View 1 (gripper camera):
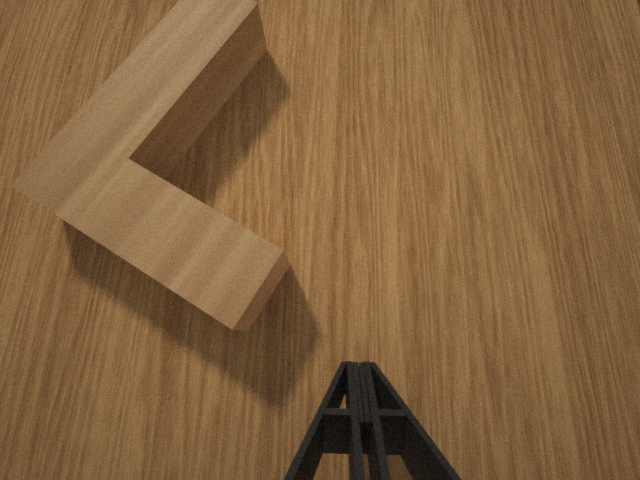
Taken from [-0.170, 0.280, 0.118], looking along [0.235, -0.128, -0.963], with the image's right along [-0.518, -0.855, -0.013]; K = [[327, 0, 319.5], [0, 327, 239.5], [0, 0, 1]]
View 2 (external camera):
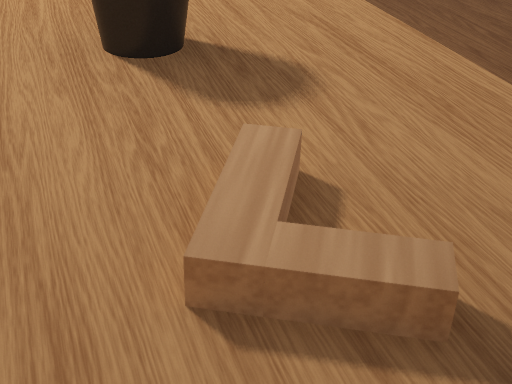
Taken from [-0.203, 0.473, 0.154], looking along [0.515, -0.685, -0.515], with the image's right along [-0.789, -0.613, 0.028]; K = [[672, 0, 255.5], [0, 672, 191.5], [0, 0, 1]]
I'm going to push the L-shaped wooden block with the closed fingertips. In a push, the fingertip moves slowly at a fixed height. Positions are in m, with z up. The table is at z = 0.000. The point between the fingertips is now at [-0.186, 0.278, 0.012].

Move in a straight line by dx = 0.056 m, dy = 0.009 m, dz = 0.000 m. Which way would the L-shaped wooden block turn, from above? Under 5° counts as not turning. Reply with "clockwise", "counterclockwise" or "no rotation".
no rotation

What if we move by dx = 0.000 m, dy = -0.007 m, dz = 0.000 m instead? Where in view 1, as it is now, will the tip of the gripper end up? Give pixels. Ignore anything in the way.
[377, 363]
